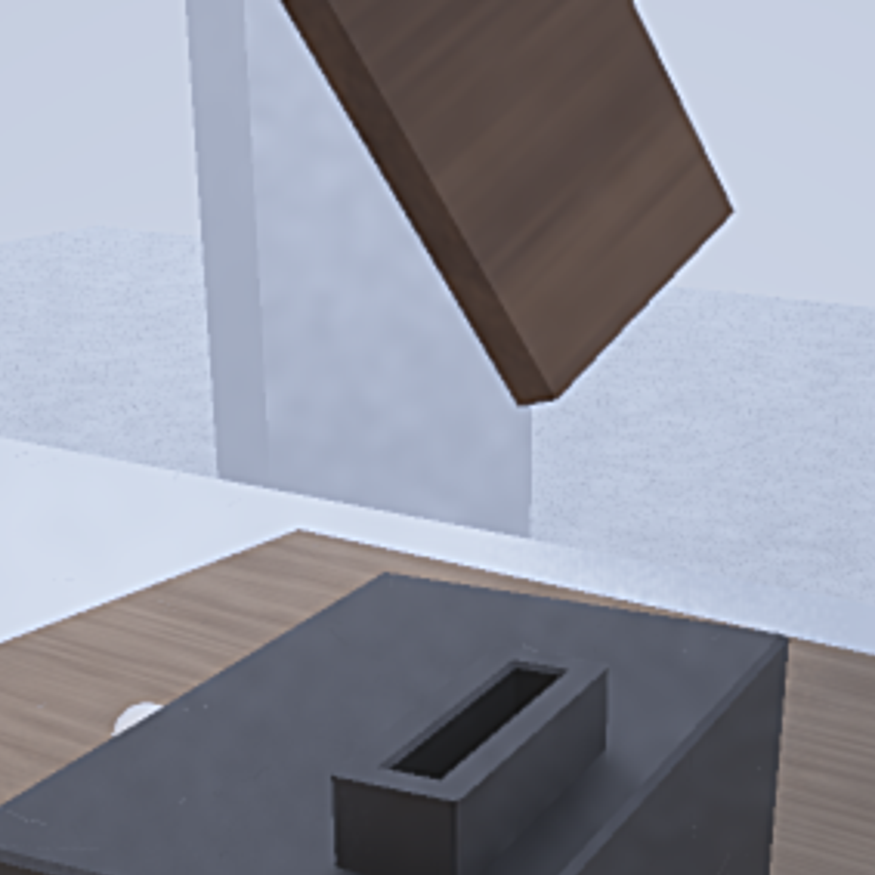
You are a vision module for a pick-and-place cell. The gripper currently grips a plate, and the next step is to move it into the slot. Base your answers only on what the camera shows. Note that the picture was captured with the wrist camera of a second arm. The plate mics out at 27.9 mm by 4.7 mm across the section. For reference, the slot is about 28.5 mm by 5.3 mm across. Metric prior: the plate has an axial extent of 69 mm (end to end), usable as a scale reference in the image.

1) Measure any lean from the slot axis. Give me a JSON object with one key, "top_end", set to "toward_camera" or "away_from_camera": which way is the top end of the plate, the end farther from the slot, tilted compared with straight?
{"top_end": "toward_camera"}
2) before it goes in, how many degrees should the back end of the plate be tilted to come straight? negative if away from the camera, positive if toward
-9°
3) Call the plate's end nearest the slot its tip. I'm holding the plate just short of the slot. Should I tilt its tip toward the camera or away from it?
Toward the camera.
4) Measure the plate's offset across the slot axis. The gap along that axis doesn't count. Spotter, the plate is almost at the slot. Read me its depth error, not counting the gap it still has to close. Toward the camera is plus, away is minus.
+4.4 mm
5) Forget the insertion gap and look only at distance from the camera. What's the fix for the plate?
Move it away from the camera.
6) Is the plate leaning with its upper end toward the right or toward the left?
Its upper end is leaning toward the left.
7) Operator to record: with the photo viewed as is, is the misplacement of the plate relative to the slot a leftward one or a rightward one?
Rightward
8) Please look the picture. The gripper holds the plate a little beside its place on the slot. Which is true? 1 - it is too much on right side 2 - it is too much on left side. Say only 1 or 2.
1
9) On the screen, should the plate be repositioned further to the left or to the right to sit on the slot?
It should be repositioned further to the left.
